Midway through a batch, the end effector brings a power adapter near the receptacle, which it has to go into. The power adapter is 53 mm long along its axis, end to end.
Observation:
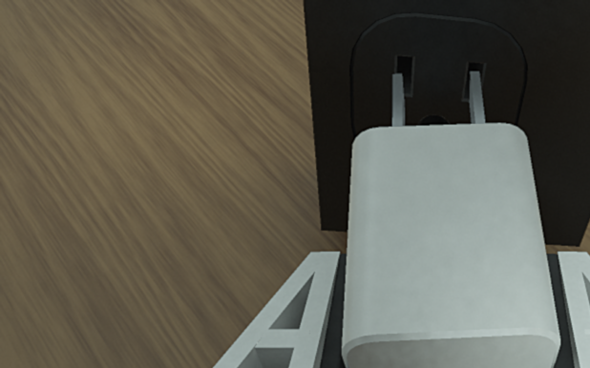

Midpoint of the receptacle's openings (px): (436, 103)
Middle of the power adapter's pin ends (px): (437, 110)
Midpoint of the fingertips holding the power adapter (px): (449, 274)
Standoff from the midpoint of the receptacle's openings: 8 mm
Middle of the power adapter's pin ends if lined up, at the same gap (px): (436, 129)
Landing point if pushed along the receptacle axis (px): (437, 85)

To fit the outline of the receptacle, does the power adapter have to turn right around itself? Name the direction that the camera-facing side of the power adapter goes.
Yes

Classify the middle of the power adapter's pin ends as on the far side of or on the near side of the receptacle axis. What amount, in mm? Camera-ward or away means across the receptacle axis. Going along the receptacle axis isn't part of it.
Near side, 4 mm

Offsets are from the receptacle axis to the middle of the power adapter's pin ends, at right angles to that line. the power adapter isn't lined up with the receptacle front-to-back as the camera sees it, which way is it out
forward, toward the camera

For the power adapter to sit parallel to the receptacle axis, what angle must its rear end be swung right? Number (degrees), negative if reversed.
-2.2

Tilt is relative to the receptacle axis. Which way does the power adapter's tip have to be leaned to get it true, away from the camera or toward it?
Away

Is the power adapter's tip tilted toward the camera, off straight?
Yes.
